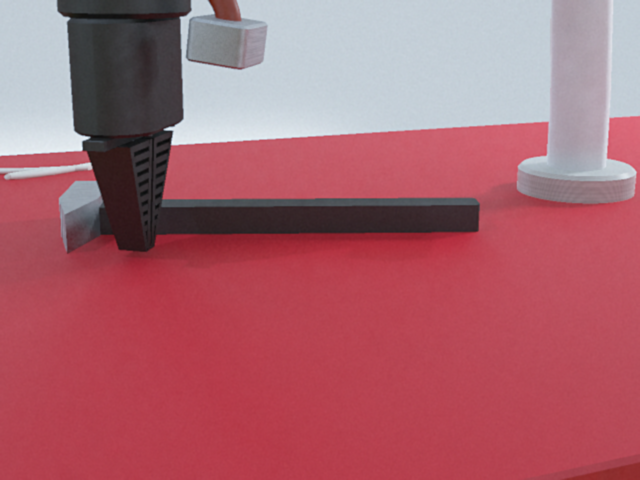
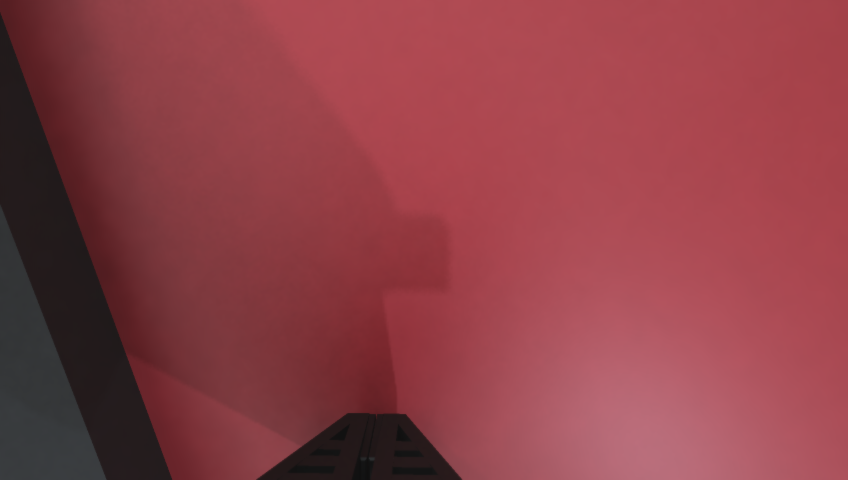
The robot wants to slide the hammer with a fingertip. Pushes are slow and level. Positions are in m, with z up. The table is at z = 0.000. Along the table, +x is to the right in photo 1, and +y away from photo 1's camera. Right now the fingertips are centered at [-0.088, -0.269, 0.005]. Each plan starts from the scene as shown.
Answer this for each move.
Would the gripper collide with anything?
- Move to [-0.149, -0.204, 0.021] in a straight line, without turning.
Yes
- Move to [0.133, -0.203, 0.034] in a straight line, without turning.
No
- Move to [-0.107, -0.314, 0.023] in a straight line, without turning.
No
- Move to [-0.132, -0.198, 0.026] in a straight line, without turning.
Yes
